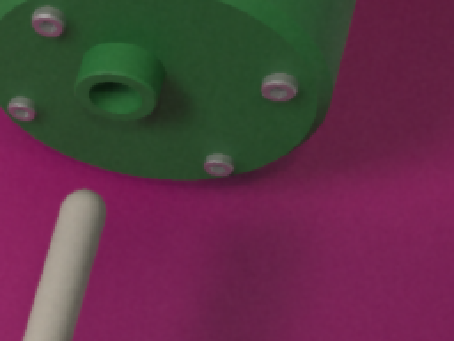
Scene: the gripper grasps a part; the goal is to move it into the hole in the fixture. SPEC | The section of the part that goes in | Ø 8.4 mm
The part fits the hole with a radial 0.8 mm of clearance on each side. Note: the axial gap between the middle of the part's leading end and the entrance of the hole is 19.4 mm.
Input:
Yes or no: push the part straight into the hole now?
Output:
Yes. It's lined up and straight, so guide it straight in.
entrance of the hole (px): [115, 98]
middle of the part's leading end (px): [88, 192]
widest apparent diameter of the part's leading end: 21 px
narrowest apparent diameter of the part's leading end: 10 px
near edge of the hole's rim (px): [119, 83]
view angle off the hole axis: 59.2 deg
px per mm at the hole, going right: 5.4
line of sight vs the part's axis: 64.1 deg
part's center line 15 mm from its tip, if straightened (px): [67, 268]
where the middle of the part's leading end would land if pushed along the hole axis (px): [115, 96]
